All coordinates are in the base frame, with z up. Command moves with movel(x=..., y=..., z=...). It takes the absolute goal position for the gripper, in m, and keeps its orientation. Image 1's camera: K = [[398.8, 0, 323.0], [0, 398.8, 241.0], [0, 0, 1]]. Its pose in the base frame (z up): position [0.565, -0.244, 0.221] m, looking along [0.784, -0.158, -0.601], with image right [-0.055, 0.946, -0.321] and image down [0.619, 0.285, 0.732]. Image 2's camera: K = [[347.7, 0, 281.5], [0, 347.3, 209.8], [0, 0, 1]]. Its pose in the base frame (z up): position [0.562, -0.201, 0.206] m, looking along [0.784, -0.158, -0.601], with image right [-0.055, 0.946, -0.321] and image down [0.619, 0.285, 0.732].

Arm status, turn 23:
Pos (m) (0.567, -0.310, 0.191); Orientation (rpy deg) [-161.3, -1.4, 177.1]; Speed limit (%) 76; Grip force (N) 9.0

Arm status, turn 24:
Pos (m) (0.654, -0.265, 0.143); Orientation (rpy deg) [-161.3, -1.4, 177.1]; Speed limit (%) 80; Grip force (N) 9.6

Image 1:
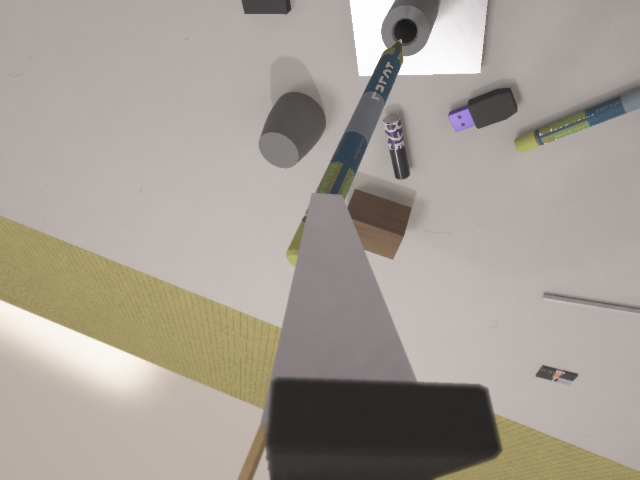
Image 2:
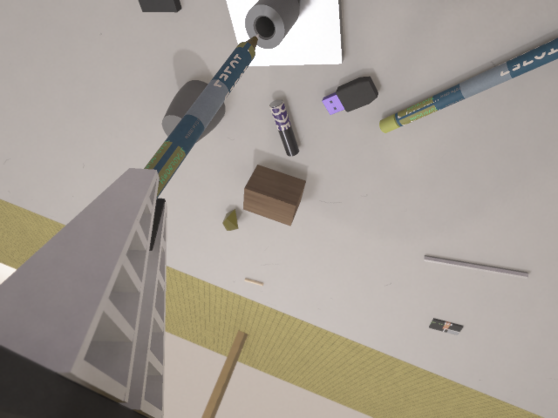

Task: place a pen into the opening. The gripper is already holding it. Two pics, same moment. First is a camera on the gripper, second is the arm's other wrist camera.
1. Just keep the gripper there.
movel(x=0.654, y=-0.265, z=0.143)
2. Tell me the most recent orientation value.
[-161.3, -1.4, 177.1]
